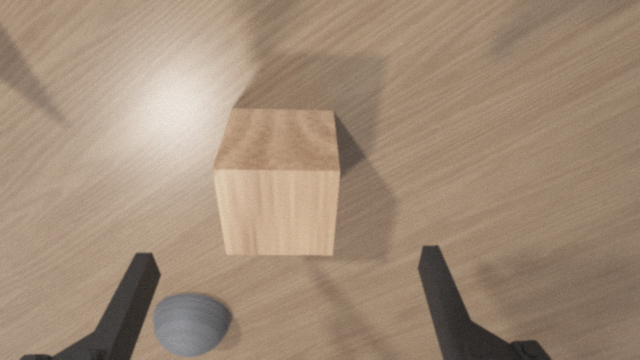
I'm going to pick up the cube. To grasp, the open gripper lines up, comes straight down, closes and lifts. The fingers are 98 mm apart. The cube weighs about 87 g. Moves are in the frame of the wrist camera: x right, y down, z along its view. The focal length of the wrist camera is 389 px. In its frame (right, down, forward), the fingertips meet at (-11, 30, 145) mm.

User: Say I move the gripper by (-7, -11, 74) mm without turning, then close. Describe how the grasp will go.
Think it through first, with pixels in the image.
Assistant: Open fingertips: (200, 216) and (374, 211)
Their height above the table: 21 mm
Way in: clear.
The fingers overlap it by 32 mm from their tips.
Width at the pads: 52 mm
Once gripped, the pads press on it head-on.
Weight: about 87 g
Center of mass: (281, 180), 26 mm horizontally from the middle of where it's gripped
The pads can hold that.
Answer: It's held firmly, and lifts cleanly.
